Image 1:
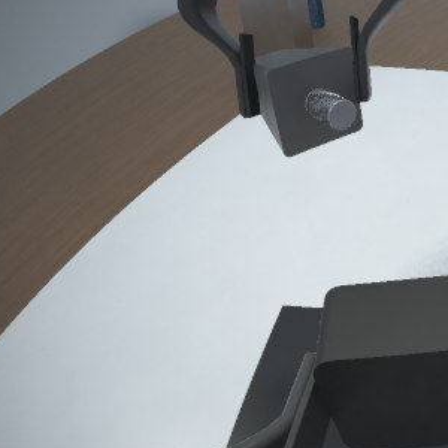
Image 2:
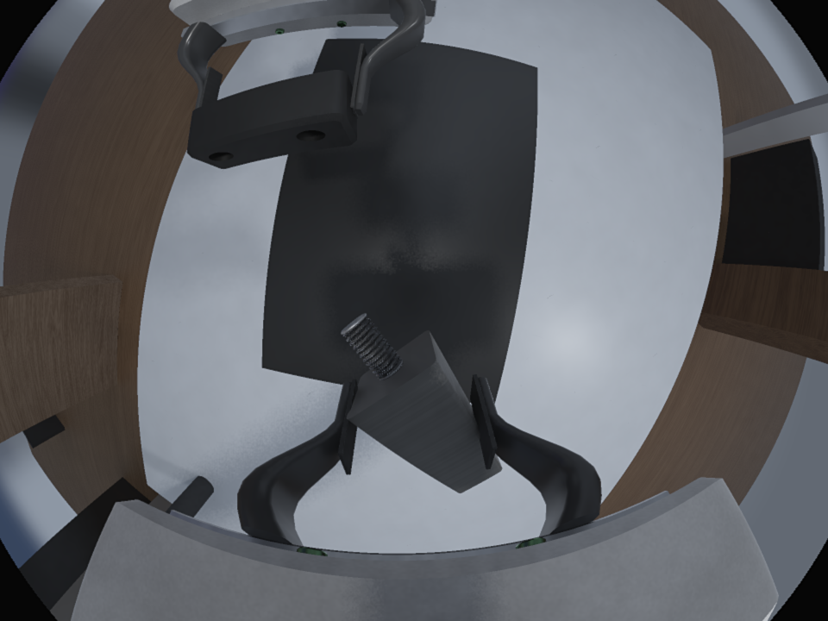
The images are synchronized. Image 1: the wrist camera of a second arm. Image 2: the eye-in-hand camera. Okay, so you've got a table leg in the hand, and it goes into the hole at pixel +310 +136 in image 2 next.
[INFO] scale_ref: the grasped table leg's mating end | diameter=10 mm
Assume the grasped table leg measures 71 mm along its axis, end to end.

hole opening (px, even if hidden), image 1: (406, 317)
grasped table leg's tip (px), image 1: (342, 115)
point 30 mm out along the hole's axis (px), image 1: (405, 234)
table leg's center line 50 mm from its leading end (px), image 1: (286, 84)
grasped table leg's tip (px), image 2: (352, 322)
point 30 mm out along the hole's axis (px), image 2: (310, 211)
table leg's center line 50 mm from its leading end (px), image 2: (446, 434)
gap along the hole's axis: 67.3 mm
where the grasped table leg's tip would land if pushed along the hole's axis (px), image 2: (346, 106)
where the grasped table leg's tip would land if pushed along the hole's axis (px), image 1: (301, 253)

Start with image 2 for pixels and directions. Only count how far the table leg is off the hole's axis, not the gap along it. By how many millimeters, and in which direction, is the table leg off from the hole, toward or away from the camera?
23.6 mm toward the camera

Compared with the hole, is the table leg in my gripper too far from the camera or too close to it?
It's too close to the camera.

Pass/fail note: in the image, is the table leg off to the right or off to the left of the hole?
Off to the right

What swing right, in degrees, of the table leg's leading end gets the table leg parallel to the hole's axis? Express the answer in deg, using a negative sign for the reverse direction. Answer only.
33

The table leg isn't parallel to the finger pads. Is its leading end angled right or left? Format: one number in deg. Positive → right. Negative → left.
-34

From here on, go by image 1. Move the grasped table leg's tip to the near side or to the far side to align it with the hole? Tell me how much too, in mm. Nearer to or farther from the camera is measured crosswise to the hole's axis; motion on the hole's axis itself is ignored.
far side, 14.0 mm

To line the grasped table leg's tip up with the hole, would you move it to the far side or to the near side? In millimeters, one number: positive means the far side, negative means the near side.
14.0
